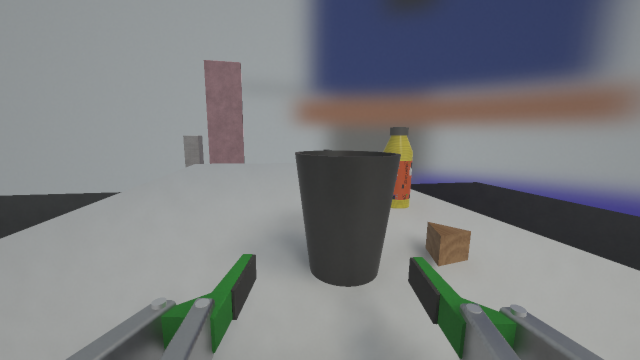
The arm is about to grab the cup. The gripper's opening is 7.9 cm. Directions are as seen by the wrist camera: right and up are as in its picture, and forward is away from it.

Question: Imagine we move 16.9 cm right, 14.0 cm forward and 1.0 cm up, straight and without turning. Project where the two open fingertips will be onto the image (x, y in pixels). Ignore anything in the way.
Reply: (446, 212) and (521, 214)

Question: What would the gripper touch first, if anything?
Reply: The cup
